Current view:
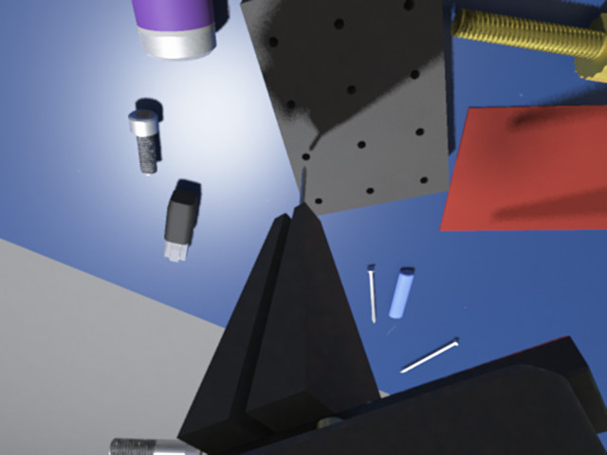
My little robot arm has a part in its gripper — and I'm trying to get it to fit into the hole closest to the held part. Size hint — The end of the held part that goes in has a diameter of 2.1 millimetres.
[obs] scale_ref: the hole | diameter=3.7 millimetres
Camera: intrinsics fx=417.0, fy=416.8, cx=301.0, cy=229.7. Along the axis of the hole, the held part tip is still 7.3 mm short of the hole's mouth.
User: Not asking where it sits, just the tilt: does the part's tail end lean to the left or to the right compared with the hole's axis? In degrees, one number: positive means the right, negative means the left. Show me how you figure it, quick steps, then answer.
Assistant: Tip at (304,166)
20 mm back along its center line: (302,194)
If it were straight, that would be at (304,193)
The difference has a component of 1.5 px to the left
At about 2.63 px/mm, that's 1.5 / 2.63 = 0.6 mm
Its tail end leans asin(0.6 / 20) = 2° that way, so its tip points to the right
Final answer: -2

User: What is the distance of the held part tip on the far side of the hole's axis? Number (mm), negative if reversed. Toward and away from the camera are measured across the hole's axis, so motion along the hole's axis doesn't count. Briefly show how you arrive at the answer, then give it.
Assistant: Tip at (304,166), hole at (306,156)
Gap along the axis ≈ 7.3 mm
Pushed straight in, it lands at (305,157)
Its miss has a component of 0.6 px further from the camera
Scale that way ≈ 2.05 px/mm
Offset = 0.6 / 2.05 = 0.3 mm
Final answer: 0.3

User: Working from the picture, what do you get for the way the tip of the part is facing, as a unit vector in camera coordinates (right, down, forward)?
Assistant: [0.05, -0.65, 0.76]

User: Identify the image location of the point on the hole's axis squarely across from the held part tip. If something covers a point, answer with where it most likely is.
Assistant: (305,165)
